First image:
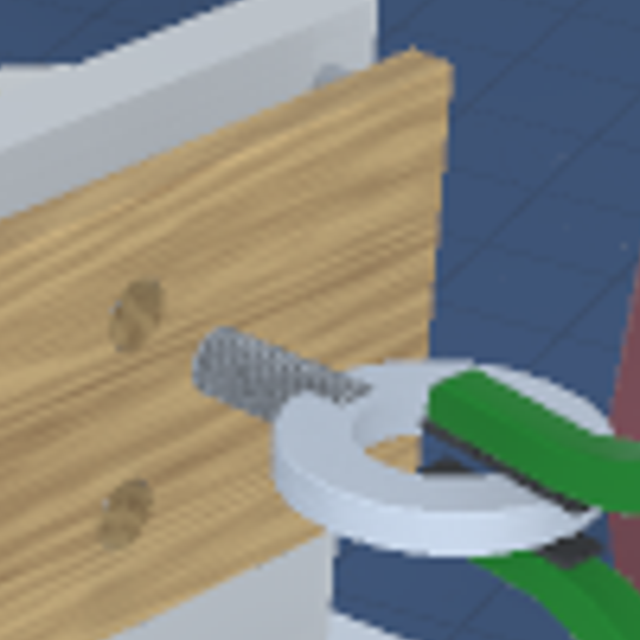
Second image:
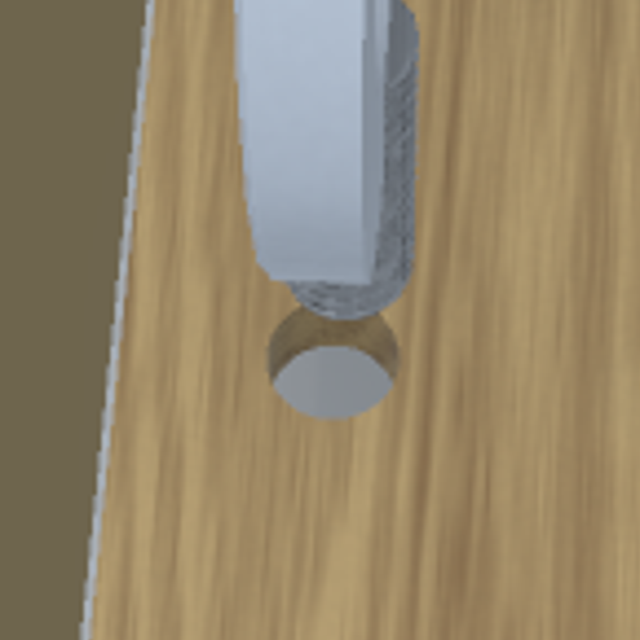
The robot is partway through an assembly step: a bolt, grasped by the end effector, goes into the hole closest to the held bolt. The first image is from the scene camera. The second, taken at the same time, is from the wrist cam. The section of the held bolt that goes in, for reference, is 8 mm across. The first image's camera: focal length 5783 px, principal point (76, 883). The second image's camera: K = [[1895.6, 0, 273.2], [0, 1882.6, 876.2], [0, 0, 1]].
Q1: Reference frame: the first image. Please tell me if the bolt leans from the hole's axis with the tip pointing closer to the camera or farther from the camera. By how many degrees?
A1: 0°
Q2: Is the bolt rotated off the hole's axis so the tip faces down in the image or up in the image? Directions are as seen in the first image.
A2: down
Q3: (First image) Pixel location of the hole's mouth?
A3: (136, 315)
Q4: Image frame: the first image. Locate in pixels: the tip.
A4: (214, 359)
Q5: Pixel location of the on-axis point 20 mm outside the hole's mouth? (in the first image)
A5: (273, 380)
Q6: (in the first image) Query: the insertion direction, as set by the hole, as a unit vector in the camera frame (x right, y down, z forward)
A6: [-0.72, -0.40, 0.56]
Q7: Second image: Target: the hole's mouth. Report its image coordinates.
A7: (333, 358)
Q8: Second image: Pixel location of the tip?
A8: (347, 265)
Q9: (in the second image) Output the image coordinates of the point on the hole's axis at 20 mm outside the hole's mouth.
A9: (333, 180)
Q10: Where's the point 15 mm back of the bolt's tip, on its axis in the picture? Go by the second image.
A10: (342, 103)
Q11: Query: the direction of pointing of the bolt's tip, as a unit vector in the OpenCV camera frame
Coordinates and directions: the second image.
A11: [0.06, 0.25, 0.97]
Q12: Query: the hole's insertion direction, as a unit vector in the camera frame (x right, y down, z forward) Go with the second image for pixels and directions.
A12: [0.03, 0.23, 0.97]
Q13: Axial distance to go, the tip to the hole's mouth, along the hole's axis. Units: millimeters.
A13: 11.5 mm
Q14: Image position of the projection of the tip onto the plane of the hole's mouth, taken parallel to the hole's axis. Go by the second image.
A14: (346, 359)
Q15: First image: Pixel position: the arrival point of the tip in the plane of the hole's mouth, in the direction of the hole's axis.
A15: (136, 322)
